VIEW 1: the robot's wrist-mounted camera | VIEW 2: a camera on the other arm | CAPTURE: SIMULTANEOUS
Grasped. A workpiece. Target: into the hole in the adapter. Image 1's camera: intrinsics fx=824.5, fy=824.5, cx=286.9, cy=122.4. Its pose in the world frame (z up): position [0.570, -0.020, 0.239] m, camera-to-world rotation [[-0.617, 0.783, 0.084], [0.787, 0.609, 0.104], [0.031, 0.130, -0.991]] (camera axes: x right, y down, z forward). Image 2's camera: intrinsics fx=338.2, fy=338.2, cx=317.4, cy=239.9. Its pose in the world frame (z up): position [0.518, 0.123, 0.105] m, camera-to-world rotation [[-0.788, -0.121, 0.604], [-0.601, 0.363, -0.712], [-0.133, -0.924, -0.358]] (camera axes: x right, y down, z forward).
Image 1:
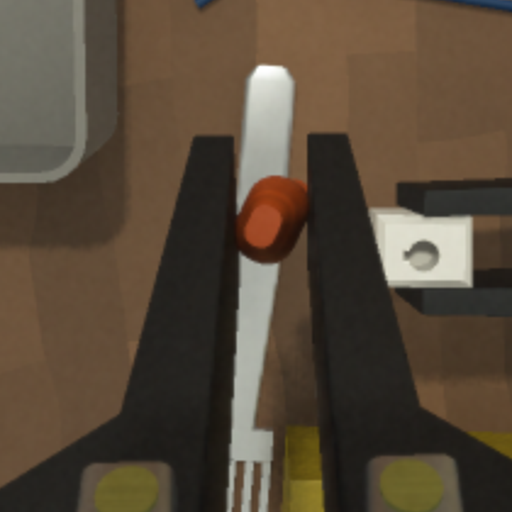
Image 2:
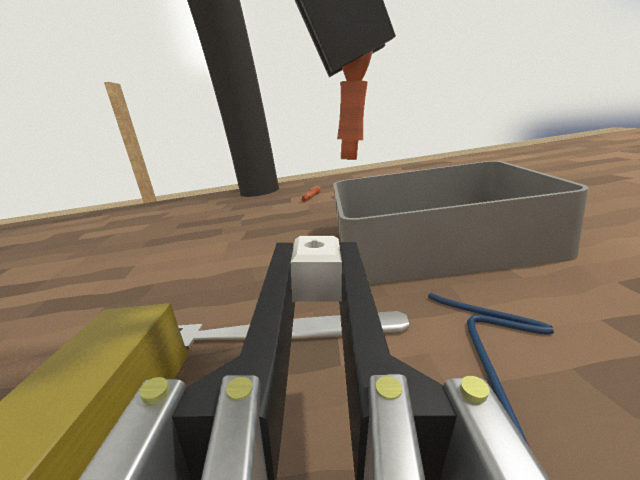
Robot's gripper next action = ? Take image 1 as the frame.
Swing the workpiece's tail end 4° right and 3° toward the bottom of the picture, pivoting on its leading end. Turn it 24° counterclockwise, as seen from its tail end. Shift the workpiece 30 mm right and 14 mm toward the bottom of the picture. Then push it straight in.
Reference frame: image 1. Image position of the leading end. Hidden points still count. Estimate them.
(290, 204)
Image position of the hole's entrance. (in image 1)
(424, 256)
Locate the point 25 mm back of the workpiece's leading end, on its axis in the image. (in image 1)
(281, 212)
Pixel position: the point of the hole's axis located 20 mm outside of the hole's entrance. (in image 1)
(441, 273)
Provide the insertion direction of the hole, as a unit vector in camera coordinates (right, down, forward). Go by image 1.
[-0.01, -0.01, 1.00]
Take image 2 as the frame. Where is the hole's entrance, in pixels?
(314, 244)
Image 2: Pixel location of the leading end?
(348, 159)
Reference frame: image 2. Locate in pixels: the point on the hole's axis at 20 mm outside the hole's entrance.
(313, 186)
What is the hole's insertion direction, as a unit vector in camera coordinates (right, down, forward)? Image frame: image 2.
[0.01, 0.94, 0.34]
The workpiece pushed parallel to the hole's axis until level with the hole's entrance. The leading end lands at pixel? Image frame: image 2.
(347, 219)
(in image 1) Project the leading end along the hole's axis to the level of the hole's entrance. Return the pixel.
(289, 192)
